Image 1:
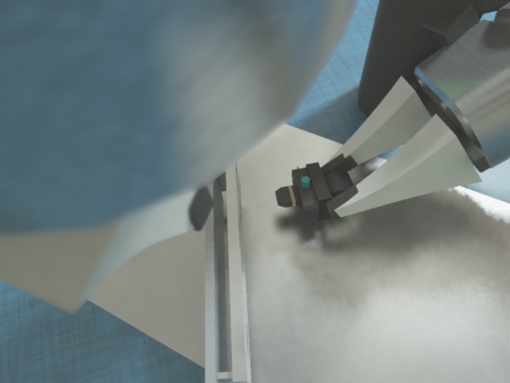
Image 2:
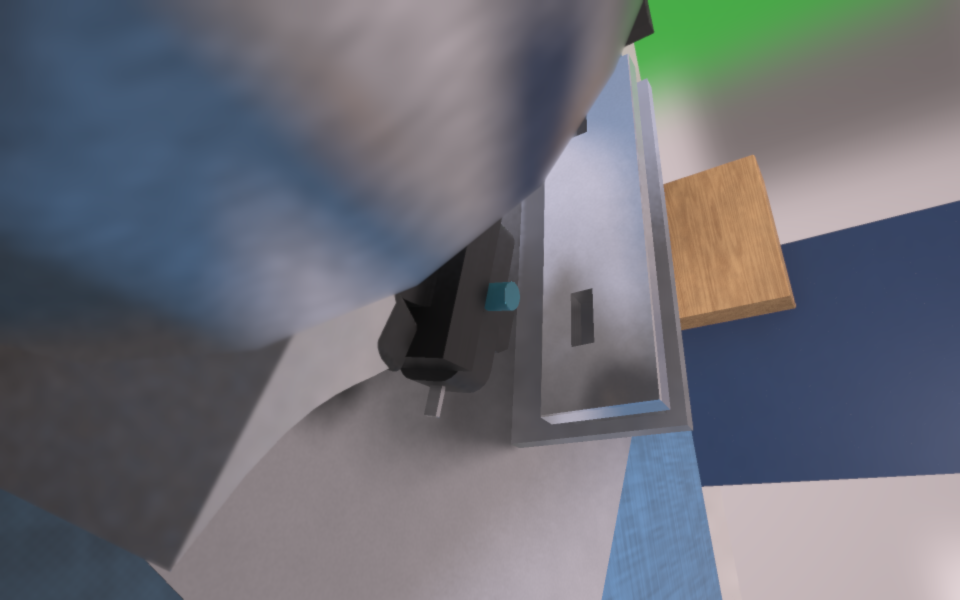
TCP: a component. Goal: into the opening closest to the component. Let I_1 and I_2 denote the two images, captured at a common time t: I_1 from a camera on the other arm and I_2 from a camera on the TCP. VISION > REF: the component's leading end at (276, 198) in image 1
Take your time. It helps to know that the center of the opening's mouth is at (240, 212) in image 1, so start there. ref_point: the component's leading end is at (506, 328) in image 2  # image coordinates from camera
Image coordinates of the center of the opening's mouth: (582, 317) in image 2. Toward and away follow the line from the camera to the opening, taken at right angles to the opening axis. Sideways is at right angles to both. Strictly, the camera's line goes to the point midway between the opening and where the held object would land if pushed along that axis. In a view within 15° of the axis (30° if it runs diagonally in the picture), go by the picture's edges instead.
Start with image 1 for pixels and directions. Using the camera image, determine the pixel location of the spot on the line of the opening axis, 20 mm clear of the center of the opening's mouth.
(270, 209)
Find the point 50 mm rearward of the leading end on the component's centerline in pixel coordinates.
(344, 186)
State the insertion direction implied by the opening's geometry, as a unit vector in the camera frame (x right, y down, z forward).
[-1.00, 0.09, 0.02]
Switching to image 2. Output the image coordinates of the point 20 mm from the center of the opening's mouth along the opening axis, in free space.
(549, 285)
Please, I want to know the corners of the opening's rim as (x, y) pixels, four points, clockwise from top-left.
(570, 293), (592, 287), (594, 342), (571, 347)
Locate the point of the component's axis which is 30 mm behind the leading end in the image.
(432, 283)
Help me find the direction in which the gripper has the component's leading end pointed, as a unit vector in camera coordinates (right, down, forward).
[0.55, 0.36, 0.75]
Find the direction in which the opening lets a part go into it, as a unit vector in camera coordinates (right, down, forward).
[0.55, 0.45, 0.70]
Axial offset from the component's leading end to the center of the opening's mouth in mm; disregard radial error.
25.5 mm
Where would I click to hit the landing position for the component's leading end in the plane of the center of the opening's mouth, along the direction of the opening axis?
(552, 365)
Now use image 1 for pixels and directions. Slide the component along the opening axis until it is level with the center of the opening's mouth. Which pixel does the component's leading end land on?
(241, 201)
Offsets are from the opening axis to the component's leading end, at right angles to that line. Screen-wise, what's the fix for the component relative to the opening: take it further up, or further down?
Take it further down on the screen.
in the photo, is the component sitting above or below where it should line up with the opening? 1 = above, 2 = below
1
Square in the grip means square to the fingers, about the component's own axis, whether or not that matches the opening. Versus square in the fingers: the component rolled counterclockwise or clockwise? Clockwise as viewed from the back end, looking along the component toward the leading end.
Counterclockwise
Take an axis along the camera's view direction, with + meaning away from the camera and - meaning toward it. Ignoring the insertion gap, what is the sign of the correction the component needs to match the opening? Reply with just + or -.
-
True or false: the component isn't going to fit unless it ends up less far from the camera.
True
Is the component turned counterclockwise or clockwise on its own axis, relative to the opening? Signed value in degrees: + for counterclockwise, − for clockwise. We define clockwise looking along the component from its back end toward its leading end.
-12
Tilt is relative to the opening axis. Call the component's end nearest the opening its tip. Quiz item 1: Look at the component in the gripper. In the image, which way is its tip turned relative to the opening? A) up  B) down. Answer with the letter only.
B
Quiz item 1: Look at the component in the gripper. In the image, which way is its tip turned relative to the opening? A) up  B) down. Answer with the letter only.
B
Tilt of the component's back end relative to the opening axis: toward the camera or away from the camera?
Away
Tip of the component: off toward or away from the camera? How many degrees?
Toward, 3°
